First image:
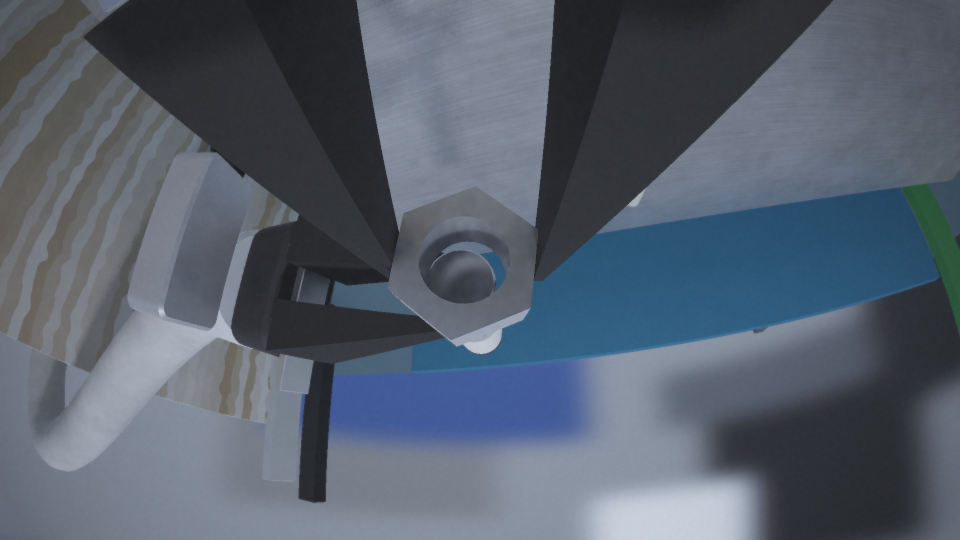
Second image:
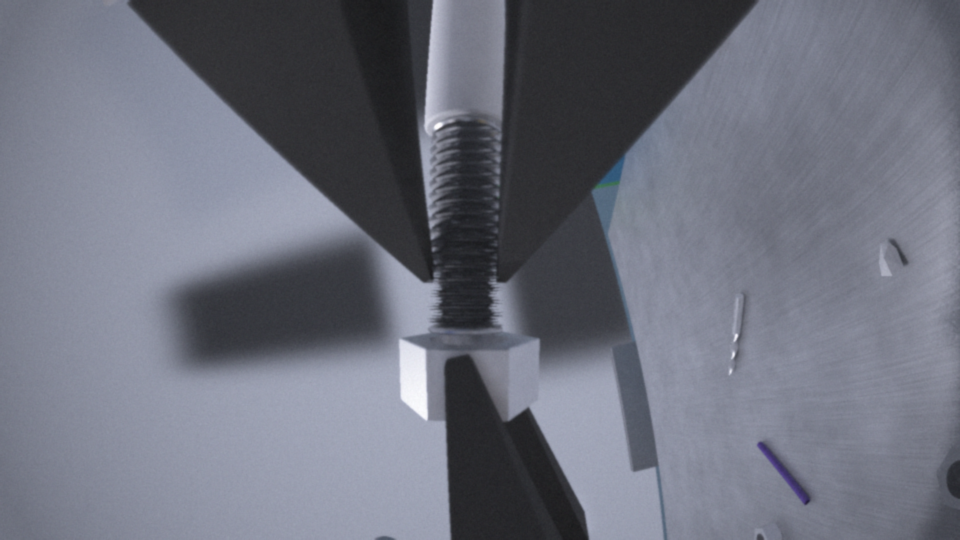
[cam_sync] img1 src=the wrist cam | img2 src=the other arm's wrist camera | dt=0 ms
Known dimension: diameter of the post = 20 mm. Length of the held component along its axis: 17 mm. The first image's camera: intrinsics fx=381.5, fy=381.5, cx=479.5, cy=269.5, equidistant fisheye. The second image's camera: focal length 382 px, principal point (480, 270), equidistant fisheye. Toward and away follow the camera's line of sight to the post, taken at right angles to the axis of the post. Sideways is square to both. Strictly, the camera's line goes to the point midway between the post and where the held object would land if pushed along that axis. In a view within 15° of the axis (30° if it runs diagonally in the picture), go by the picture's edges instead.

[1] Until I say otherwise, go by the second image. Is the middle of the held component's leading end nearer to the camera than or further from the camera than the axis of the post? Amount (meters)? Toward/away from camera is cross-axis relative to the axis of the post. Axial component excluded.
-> Further, 0.0020 m
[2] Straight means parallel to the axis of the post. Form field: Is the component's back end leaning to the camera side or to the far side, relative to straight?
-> The back end leans 2° to the far side.
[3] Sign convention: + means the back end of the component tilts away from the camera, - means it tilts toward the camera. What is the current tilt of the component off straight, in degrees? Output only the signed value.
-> +2
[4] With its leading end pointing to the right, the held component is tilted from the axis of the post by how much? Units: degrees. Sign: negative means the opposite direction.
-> 0
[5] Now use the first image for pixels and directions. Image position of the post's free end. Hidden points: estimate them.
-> (459, 281)
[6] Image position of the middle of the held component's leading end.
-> (467, 278)
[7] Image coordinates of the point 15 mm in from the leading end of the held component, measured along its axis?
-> (464, 261)
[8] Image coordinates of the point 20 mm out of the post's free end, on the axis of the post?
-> (450, 259)
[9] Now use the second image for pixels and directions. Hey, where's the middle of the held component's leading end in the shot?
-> (469, 338)
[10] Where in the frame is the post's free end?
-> (465, 332)
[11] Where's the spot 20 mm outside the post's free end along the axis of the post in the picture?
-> (465, 407)
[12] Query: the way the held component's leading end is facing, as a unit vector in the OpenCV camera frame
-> [0.00, -1.00, 0.03]
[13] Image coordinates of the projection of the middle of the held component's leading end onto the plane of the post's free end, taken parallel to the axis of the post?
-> (469, 331)
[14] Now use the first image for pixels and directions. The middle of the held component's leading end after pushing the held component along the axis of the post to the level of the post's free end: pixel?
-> (467, 279)
